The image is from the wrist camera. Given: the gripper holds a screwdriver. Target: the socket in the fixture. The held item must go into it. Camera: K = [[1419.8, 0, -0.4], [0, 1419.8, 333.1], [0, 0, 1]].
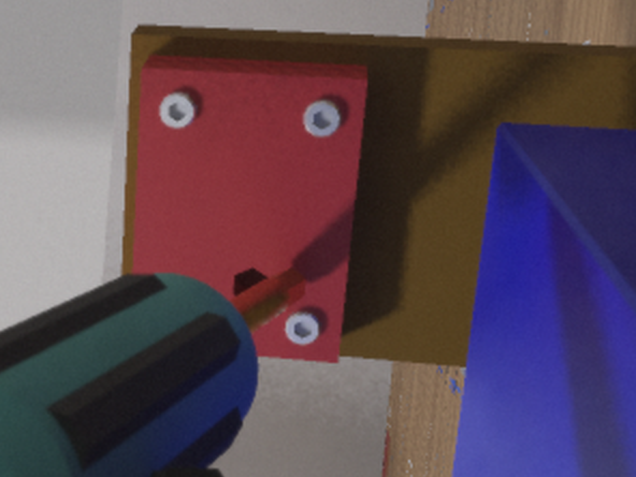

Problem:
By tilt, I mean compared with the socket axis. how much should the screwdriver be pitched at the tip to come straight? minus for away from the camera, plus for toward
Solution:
+8°
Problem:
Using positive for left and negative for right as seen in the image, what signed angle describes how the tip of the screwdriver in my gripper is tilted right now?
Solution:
-14°
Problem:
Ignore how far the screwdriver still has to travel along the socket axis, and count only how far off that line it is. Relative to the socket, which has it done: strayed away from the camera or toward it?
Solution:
toward
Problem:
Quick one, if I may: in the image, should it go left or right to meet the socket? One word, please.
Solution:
left
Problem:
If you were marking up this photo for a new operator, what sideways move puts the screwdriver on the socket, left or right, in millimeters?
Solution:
Left, 5.5 mm
